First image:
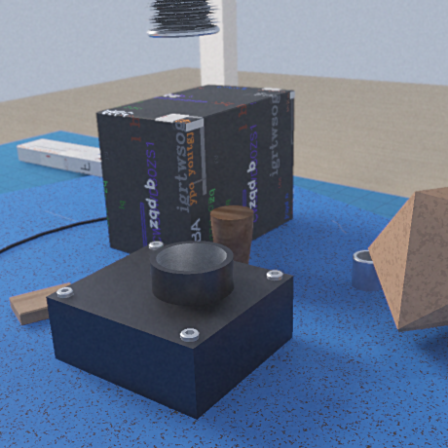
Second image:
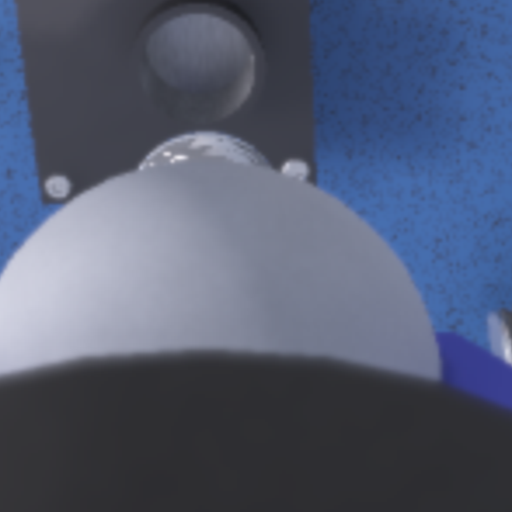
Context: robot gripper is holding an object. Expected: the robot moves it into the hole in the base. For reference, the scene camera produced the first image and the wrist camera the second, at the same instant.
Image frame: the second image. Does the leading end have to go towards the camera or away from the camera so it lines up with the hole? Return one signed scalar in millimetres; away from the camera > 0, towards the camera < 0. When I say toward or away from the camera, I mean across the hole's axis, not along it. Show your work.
The second image: leading end at [205, 201], hole at [197, 69]
The first image: leading end at [183, 34], hole at [191, 256]
Let g be the gap along the axis, d the offset away from the second image's camera, and s the offset to the right in the second image
s ≈ 1.9 mm
In the second image it looks 21.8 mm out along the axis: 0.26 g + 0.96 d - 0.01 s = 21.8
In the first image it looks 75.3 mm out along the axis: 0.92 g - 0.29 d - 0.27 s = 75.3
Solving: g = 82.5 mm, d = 0.4 mm
So: -0.4
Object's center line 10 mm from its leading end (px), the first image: [182, 2]
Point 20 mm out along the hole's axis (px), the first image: [188, 207]
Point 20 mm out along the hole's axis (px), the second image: [196, 93]
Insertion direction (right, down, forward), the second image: [0.00, -0.37, 0.93]
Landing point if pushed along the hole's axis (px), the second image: [205, 70]
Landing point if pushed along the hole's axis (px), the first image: [194, 257]
